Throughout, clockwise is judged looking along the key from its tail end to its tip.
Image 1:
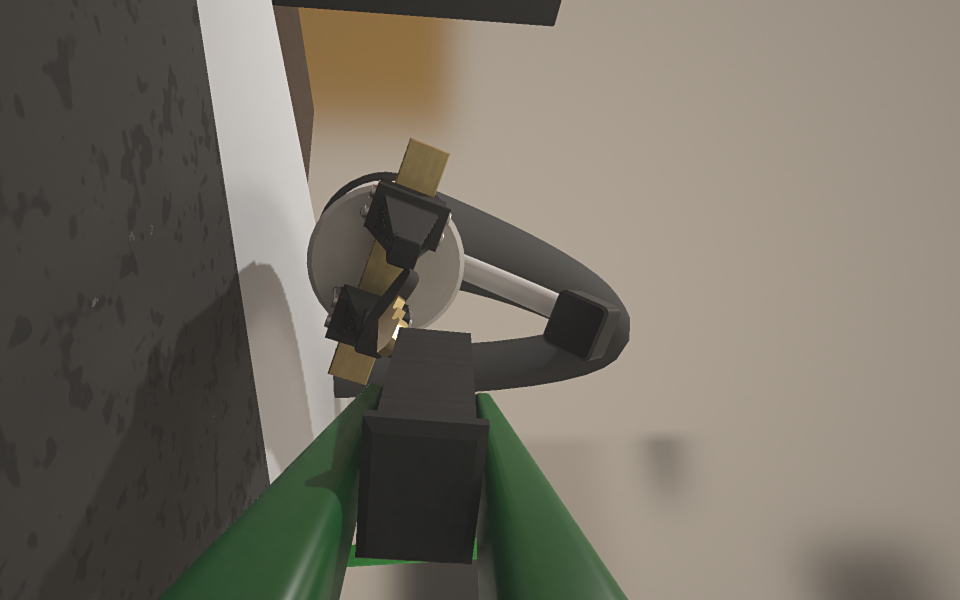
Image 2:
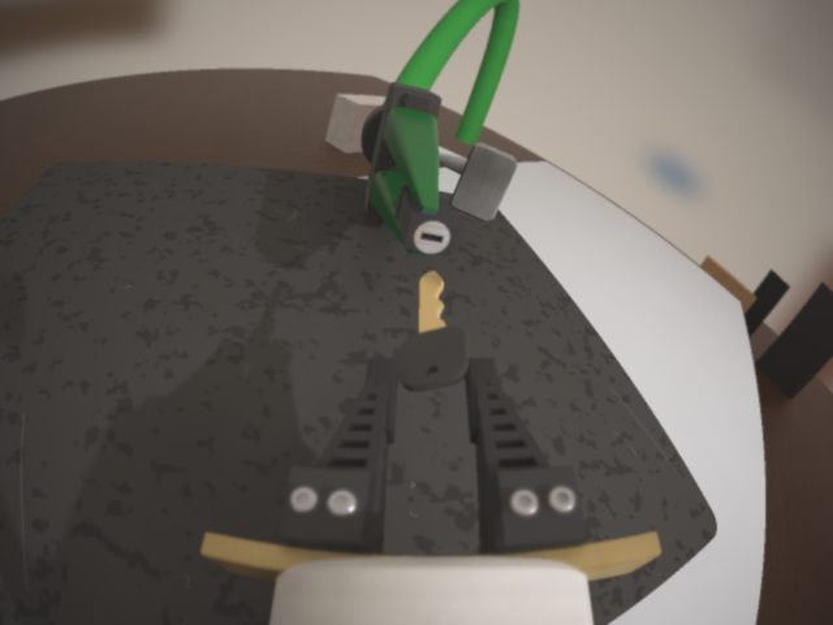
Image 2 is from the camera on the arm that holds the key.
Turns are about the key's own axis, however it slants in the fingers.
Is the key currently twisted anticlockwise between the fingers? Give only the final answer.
yes
